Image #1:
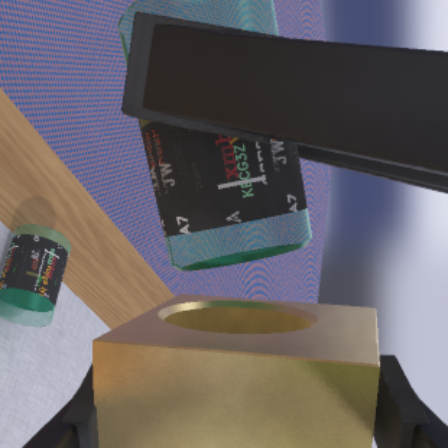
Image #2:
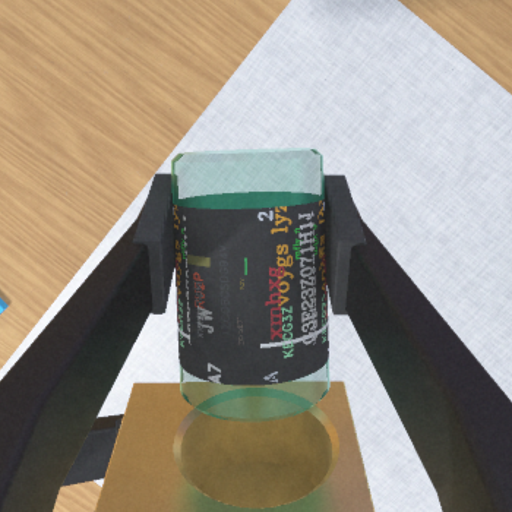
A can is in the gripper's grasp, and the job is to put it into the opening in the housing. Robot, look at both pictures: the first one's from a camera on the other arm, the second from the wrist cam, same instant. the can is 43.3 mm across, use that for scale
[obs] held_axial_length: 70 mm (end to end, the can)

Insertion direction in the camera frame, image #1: [-0.04, 0.97, 0.26]
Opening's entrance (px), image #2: (256, 439)
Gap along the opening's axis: 18.1 mm
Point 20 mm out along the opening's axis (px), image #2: (255, 382)
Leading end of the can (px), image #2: (255, 389)
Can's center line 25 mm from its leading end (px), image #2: (252, 304)
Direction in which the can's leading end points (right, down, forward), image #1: [0.19, 0.95, 0.23]

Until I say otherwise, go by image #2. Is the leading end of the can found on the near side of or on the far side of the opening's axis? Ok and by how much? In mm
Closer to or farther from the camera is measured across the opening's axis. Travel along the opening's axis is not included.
0.7 mm to the near side
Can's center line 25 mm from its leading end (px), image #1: (226, 172)
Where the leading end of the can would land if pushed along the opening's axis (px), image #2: (255, 441)
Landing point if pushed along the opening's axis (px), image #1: (240, 315)

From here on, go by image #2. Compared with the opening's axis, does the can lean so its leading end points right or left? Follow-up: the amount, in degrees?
1° right

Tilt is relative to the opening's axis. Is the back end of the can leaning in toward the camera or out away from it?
away

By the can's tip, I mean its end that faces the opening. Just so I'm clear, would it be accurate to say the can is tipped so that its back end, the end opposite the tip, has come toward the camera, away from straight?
No
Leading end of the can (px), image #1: (242, 256)
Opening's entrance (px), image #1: (238, 315)
